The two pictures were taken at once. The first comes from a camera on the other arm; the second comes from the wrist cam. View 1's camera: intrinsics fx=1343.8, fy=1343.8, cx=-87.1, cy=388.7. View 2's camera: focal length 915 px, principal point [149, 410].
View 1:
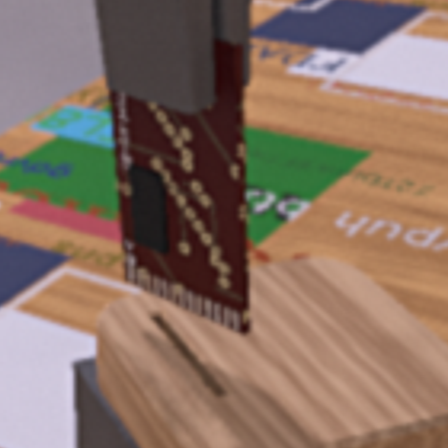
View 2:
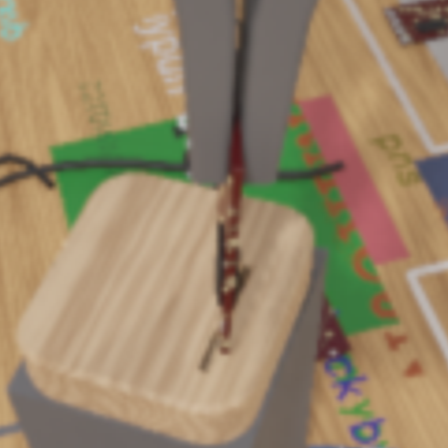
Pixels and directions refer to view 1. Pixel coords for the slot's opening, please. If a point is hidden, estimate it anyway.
[188, 350]
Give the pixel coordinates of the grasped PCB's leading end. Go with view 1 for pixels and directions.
[185, 306]
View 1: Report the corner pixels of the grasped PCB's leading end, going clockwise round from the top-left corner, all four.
[125, 282], [131, 278], [250, 332], [243, 336]
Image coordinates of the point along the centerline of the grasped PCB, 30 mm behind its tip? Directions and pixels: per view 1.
[175, 144]
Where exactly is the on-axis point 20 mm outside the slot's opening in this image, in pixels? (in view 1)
[190, 247]
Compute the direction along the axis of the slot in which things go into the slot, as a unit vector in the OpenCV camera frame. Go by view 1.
[0.10, 0.83, 0.55]
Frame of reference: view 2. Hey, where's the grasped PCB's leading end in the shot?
[221, 296]
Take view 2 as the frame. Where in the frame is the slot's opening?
[225, 314]
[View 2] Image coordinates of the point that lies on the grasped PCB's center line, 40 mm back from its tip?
[231, 145]
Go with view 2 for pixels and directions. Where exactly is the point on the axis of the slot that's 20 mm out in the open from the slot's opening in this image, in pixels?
[223, 249]
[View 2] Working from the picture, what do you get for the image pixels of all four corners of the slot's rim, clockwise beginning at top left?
[243, 263], [252, 265], [206, 370], [196, 367]
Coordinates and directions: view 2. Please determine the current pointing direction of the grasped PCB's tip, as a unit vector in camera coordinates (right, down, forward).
[0.03, 0.50, 0.87]
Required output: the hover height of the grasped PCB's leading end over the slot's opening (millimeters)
8 mm
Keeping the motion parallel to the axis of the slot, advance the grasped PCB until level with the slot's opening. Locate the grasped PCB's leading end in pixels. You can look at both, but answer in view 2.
[222, 320]
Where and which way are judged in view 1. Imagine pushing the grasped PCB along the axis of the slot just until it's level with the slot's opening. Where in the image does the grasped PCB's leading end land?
[184, 346]
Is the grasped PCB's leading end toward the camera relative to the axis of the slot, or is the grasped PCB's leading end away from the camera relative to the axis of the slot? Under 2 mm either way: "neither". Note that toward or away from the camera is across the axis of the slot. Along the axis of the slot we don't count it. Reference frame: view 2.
neither
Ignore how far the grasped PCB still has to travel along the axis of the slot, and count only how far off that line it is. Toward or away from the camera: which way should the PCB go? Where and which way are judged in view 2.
Away from the camera
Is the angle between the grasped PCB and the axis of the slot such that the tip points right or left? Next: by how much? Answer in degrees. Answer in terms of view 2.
Left, 3 degrees
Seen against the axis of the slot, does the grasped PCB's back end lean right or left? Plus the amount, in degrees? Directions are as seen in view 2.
Right, 3 degrees
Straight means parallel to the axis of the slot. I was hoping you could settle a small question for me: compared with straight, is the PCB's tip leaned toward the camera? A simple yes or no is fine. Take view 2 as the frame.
No
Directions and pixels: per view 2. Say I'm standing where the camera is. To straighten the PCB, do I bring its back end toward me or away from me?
Away
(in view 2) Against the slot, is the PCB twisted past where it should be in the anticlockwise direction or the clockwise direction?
anticlockwise
